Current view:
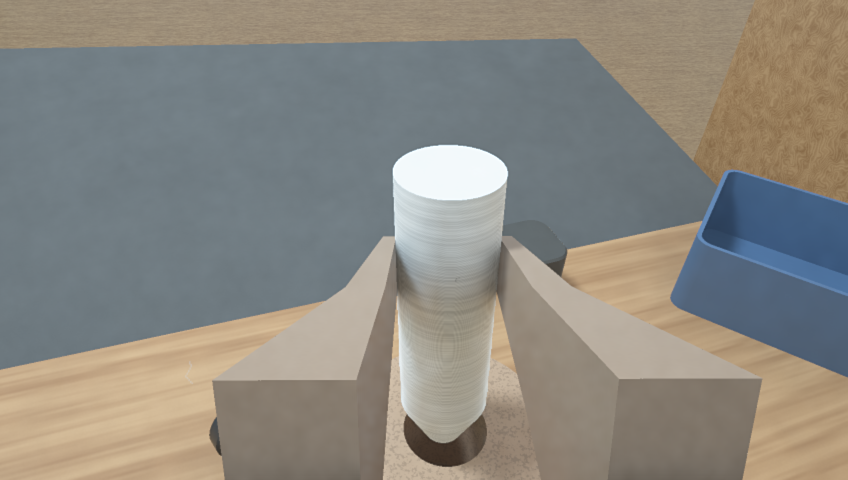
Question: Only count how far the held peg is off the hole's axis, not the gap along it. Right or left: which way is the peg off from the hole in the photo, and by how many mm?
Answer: Left, 0.9 mm
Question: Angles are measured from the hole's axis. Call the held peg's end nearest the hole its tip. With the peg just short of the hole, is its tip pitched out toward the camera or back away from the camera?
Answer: Out toward the camera
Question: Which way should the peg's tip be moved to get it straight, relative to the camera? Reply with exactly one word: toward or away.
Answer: away
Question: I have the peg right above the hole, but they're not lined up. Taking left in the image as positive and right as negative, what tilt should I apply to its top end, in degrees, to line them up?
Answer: -3°
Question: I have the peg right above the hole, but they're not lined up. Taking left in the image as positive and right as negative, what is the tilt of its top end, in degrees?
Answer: 3°
